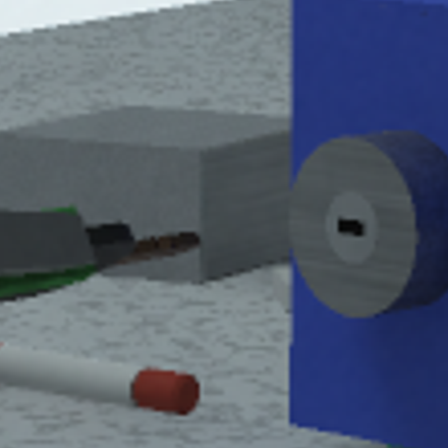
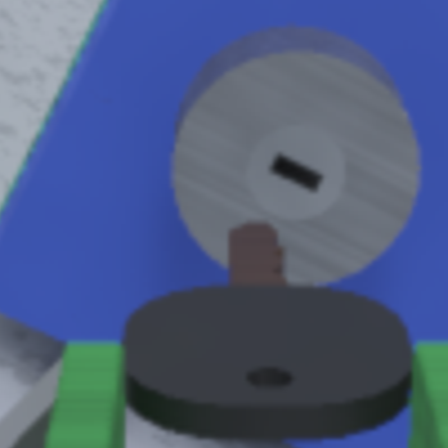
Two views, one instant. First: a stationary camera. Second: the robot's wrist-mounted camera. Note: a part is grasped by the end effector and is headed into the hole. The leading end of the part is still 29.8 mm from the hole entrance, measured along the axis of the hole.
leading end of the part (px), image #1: (195, 240)
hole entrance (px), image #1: (351, 227)
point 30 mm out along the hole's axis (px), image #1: (222, 249)
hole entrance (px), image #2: (296, 173)
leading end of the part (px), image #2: (258, 231)
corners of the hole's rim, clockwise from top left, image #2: (278, 152), (324, 176), (314, 193), (268, 170)
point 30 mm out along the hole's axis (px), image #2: (308, 263)
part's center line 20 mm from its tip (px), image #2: (263, 305)
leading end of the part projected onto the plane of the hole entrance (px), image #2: (252, 145)
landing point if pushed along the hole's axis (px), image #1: (325, 219)

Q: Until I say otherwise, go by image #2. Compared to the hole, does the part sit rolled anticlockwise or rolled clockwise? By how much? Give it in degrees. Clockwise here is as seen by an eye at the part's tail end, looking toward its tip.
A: 27.2° anticlockwise

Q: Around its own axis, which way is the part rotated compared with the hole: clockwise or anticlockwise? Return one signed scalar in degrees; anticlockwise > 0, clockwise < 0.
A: 27.2

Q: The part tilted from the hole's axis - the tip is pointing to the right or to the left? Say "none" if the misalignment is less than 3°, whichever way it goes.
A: none

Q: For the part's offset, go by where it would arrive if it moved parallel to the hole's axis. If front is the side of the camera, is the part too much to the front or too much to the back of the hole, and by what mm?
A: Too much to the front, 4.2 mm.
